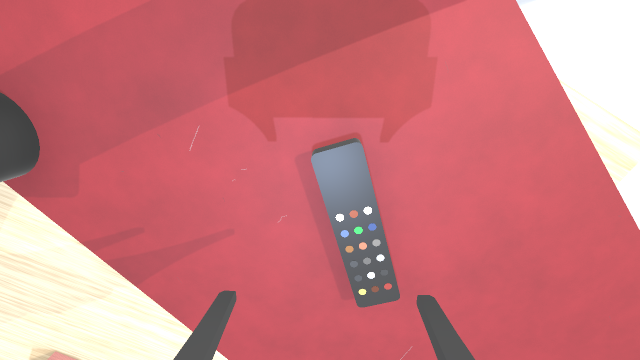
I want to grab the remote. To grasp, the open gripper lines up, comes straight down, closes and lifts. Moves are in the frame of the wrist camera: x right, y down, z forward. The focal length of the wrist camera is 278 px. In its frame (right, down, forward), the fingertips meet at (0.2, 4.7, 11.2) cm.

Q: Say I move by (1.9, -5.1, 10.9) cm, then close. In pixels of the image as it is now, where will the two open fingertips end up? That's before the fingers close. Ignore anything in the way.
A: (301, 175) and (393, 176)

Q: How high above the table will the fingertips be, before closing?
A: 1.6 cm

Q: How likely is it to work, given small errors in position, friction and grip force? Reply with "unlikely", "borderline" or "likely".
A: borderline

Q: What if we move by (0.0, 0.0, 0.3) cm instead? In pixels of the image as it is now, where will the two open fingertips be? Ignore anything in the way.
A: (238, 291) and (414, 295)

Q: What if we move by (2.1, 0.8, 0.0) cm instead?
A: (287, 313) and (468, 317)
